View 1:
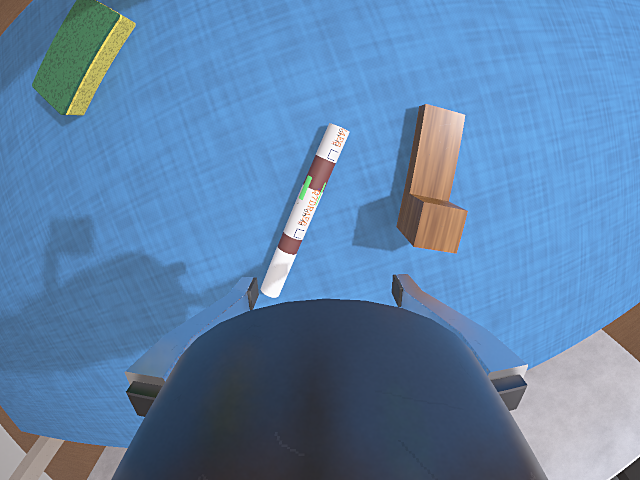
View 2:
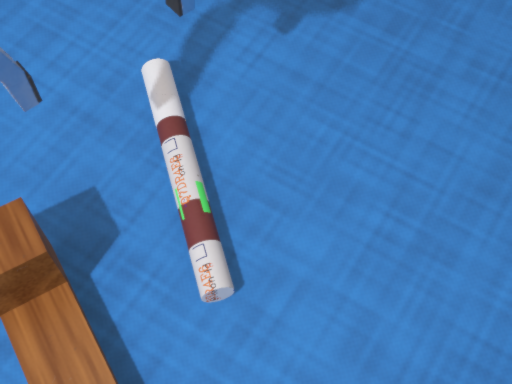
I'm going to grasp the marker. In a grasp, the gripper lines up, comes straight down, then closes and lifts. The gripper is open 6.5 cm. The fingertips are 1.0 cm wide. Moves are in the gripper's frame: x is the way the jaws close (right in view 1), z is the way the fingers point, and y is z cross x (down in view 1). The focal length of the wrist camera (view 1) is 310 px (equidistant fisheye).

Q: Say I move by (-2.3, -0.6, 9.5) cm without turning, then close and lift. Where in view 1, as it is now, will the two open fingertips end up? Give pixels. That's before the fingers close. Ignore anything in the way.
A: (252, 225) and (336, 223)

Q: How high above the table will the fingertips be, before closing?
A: 0.5 cm

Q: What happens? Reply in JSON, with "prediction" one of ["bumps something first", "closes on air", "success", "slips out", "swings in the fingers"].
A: {"prediction": "success"}
